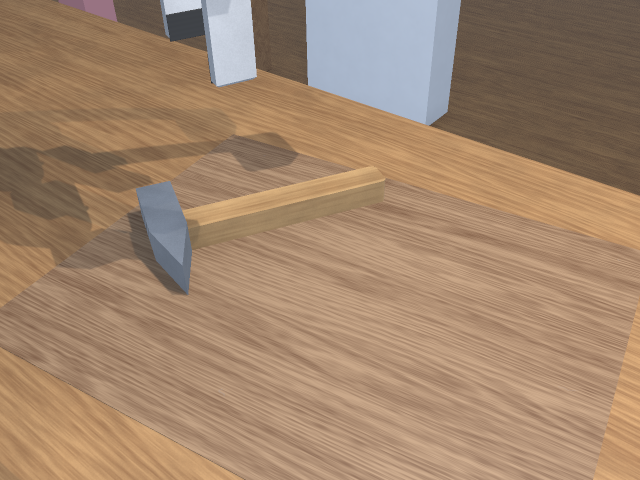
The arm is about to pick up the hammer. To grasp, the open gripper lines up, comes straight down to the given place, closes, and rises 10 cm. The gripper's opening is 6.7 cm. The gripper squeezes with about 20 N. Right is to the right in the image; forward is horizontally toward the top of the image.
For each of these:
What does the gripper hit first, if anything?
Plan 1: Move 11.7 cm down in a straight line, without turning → Nothing
